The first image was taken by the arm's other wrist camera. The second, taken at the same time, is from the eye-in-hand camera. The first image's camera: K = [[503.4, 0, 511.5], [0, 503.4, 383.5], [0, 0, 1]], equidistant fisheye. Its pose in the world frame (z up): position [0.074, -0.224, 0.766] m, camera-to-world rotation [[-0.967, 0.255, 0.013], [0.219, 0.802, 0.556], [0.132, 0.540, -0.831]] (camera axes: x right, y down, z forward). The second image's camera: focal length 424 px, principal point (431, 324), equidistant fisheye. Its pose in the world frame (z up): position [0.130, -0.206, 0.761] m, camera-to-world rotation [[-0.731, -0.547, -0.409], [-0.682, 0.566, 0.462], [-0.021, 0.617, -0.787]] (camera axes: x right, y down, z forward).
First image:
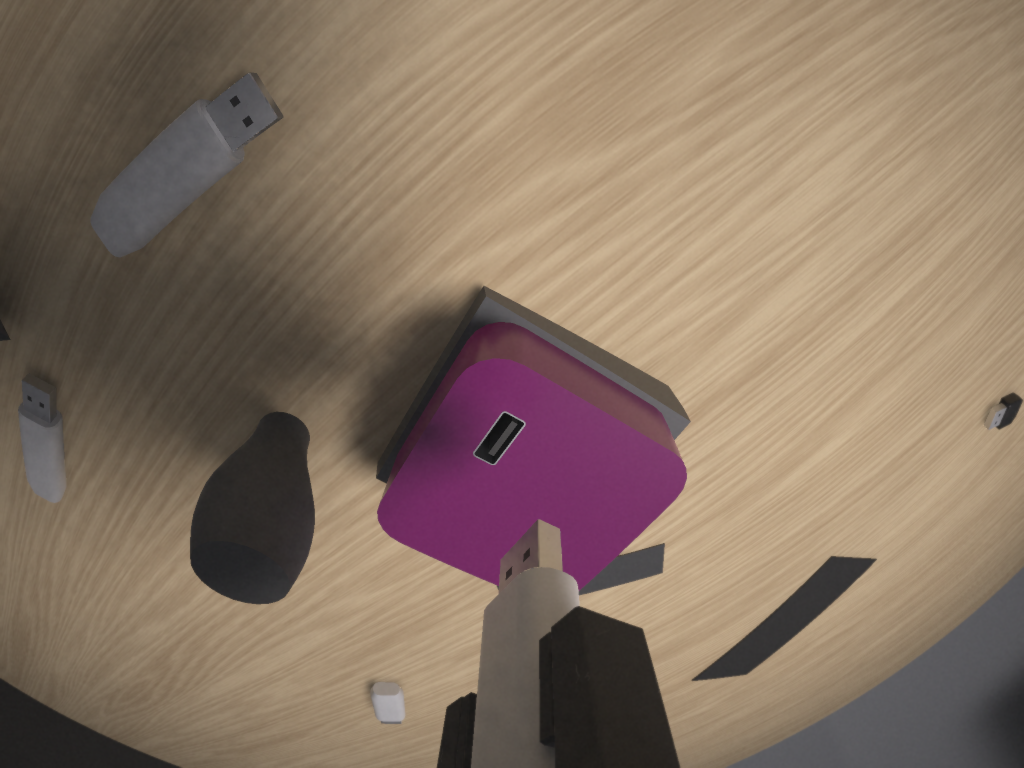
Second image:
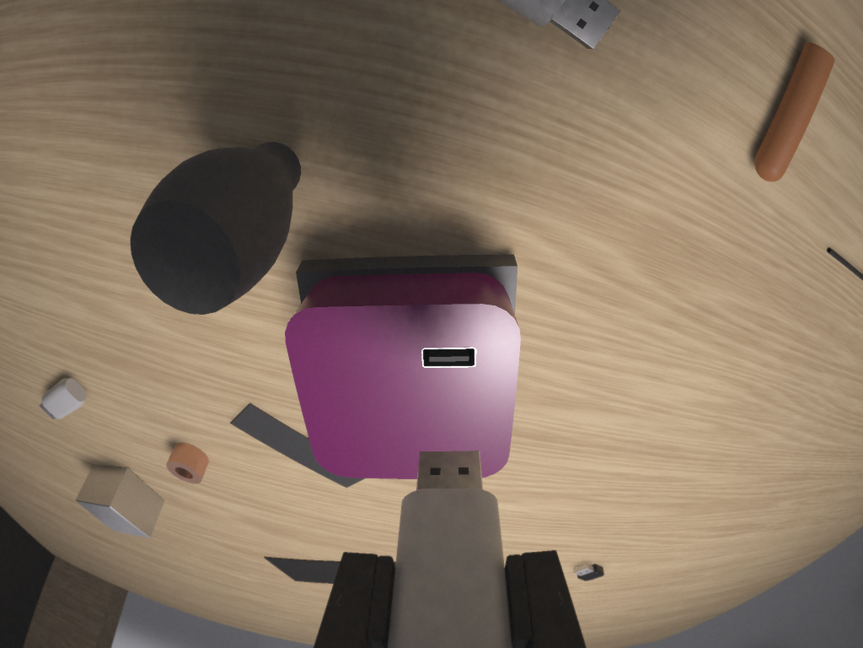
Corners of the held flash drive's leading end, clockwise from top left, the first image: (538, 517), (560, 528), (521, 568), (499, 559)
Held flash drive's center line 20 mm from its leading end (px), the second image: (449, 540)
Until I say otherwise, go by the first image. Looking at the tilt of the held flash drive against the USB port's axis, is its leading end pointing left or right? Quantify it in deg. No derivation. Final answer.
0°
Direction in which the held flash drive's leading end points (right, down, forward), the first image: [0.03, -0.46, 0.89]
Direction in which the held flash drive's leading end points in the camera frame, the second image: [0.03, -0.46, 0.89]
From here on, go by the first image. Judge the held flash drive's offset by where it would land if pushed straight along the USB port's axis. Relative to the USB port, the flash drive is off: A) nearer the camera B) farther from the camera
B
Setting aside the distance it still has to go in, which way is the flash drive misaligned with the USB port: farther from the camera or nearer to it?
Farther
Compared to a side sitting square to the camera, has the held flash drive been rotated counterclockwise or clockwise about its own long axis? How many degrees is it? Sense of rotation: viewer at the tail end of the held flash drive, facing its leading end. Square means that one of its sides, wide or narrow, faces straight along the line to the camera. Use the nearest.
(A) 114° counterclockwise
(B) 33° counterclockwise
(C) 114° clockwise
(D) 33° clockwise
D
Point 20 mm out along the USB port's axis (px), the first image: (493, 502)
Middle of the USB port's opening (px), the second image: (449, 357)
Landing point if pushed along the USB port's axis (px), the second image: (448, 383)
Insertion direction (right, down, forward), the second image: [0.03, -0.46, 0.89]
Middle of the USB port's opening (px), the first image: (498, 439)
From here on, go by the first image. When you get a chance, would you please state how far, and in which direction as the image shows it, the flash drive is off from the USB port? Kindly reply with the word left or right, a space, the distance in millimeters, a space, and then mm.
right 6.5 mm
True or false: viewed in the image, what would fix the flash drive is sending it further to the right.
False
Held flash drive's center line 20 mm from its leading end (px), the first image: (529, 642)
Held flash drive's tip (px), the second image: (449, 458)
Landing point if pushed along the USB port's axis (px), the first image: (529, 456)
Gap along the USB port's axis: 26.1 mm
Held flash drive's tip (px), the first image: (529, 544)
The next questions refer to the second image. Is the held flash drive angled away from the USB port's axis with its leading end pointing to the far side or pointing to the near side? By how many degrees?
0°
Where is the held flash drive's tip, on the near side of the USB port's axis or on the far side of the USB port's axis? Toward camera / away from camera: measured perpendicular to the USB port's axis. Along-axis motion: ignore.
Far side
